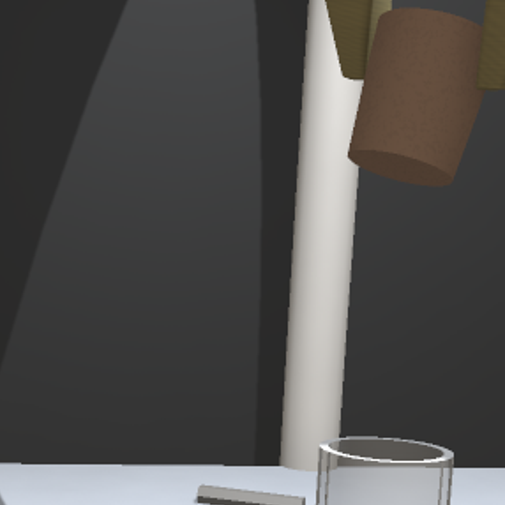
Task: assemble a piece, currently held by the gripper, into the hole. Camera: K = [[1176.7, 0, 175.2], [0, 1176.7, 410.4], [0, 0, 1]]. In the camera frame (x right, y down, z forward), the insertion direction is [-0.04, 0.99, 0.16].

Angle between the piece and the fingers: 23°
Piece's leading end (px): (399, 168)
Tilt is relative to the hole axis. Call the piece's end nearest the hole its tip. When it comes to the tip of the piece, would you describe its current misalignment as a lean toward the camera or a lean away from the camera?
Toward
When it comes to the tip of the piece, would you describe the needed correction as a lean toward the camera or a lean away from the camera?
Away
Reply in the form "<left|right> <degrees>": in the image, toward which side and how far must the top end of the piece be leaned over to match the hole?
left 12
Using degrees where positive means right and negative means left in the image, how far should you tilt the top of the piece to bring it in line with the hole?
-12°
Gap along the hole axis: 82.3 mm
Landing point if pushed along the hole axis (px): (379, 451)
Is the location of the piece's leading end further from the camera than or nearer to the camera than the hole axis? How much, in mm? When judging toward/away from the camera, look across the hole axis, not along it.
Hard to tell from this view: probably between 12.0 mm nearer and 1.0 mm further. I'd look again from closer, or from another side.
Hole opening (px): (386, 449)
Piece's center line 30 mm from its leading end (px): (429, 67)
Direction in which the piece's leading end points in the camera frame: [-0.28, 0.96, 0.01]
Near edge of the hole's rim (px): (385, 460)
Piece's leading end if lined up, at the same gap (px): (406, 169)
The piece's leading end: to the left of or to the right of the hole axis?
Left
